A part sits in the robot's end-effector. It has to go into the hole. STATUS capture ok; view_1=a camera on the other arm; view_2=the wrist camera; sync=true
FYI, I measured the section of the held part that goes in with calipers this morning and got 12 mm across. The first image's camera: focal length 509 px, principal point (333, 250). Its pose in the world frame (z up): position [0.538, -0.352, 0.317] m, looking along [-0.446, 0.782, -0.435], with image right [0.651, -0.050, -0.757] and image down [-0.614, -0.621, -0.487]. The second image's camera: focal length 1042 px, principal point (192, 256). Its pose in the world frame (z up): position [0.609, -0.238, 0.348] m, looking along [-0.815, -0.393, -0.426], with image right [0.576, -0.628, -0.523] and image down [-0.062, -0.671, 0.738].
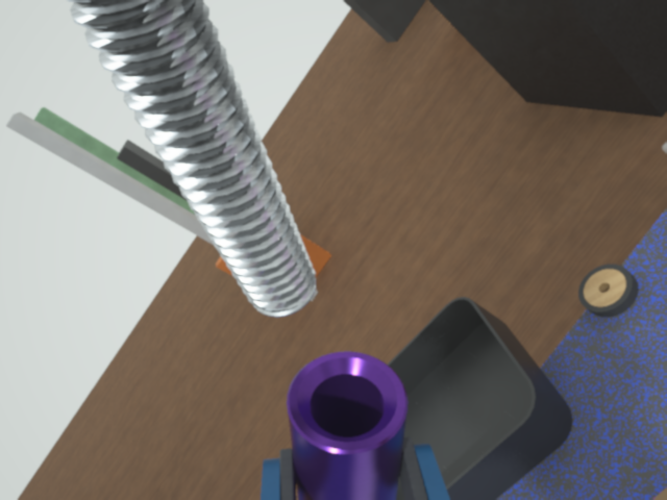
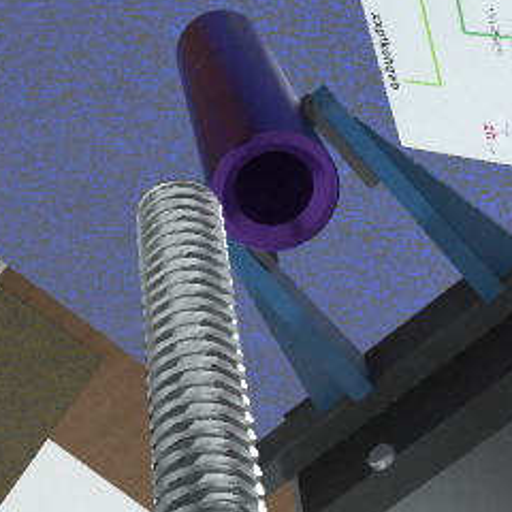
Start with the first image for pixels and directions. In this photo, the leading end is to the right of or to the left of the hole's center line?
Left
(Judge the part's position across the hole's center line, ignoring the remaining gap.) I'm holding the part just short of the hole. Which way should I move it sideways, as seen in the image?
Right.
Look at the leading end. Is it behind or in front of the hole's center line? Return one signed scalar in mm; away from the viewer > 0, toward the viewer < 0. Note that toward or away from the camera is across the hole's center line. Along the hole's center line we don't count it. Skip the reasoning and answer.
13.0
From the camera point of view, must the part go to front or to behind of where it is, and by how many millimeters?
To front, 13.0 mm
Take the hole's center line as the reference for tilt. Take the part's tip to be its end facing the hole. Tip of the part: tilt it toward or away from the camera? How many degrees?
Toward, 14°
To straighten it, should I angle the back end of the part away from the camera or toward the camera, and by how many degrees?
Away from the camera, 14 degrees
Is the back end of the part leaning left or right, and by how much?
Left, 11°
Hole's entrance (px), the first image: (347, 396)
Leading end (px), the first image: (283, 288)
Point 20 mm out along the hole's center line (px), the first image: (347, 309)
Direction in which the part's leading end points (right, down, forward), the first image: [0.20, 0.59, 0.78]
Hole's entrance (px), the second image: (275, 193)
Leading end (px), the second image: (178, 209)
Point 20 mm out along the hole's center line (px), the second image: (298, 250)
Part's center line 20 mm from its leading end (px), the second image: (189, 315)
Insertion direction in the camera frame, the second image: [-0.08, -0.44, 0.90]
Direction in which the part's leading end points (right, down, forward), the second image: [-0.08, -0.69, 0.72]
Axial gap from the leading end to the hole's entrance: 13.2 mm
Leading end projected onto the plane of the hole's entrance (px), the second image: (172, 174)
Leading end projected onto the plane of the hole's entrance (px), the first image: (288, 341)
